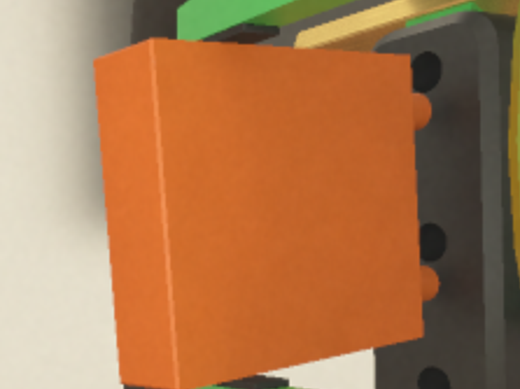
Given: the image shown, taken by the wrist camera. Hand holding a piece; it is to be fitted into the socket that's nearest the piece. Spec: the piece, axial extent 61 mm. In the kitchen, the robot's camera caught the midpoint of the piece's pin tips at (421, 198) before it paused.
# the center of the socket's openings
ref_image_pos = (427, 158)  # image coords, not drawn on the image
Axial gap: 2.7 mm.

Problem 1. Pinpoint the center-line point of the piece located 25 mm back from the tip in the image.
(321, 206)
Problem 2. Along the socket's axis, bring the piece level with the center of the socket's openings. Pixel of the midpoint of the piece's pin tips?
(431, 198)
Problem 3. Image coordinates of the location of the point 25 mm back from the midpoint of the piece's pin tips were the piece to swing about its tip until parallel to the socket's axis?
(310, 203)
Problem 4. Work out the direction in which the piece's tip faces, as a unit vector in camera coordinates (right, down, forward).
[0.82, -0.13, 0.56]
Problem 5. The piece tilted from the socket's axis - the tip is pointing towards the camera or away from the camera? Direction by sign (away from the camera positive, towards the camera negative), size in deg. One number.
+5
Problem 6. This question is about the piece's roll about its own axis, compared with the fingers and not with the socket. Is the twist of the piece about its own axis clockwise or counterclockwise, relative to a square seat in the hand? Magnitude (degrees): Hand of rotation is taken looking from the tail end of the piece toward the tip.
0°
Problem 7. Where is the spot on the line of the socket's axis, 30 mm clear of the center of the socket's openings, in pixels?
(294, 159)
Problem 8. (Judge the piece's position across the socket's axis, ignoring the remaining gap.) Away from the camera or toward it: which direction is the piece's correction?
Away from the camera.
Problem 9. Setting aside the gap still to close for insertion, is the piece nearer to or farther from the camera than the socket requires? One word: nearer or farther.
nearer
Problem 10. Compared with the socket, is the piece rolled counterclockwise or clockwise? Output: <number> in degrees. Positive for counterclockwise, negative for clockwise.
0
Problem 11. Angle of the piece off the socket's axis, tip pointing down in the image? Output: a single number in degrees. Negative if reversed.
-1
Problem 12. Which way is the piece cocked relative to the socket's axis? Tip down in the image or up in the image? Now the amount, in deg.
1° up
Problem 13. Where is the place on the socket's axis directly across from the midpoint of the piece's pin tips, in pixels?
(416, 158)
